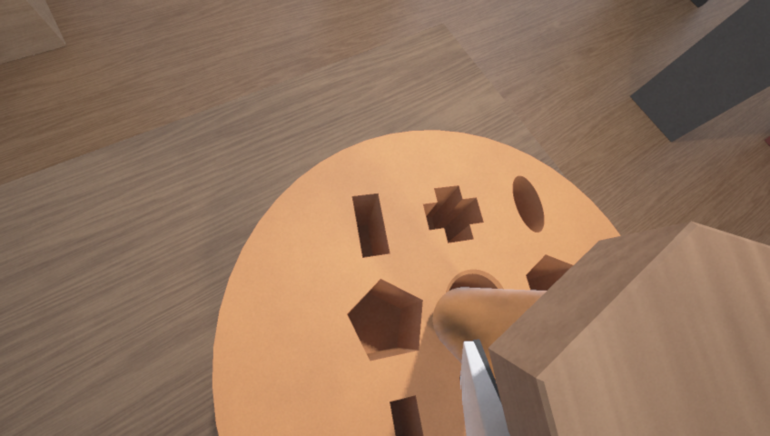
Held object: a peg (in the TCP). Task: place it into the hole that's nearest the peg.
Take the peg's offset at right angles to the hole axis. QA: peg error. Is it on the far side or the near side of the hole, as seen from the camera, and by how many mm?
Near side, 13.4 mm

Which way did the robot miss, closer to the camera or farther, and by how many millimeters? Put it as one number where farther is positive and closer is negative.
-13.4 mm

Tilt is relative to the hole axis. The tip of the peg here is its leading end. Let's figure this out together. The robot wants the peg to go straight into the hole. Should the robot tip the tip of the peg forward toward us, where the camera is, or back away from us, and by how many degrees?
Forward toward us, 11 degrees.

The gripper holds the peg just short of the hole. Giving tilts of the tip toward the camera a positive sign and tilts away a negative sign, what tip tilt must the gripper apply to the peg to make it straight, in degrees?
+11°

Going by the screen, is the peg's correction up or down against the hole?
The correction is up on the screen.

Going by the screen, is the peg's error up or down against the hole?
The error is down on the screen.

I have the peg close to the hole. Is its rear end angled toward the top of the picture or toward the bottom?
Bottom
